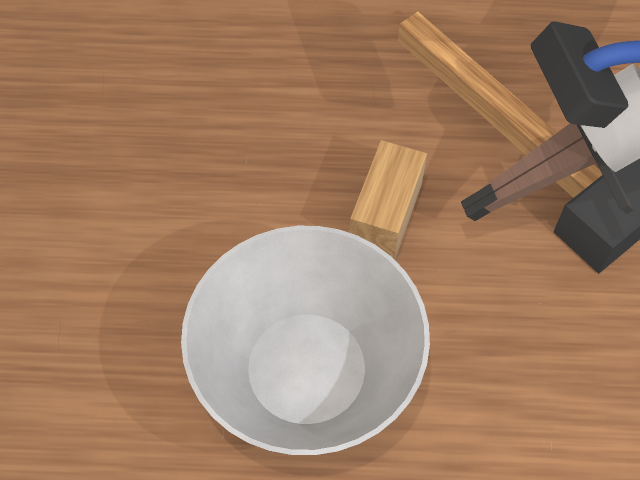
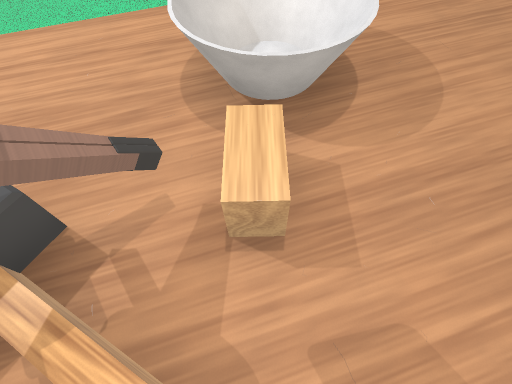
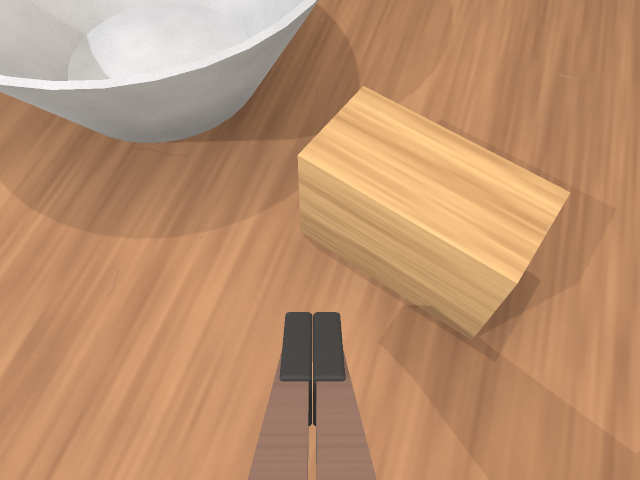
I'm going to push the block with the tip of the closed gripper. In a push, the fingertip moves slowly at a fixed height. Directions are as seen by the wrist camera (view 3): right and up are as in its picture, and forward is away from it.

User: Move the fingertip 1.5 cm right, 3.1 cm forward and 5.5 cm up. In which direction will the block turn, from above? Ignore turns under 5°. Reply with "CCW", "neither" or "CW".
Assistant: CW
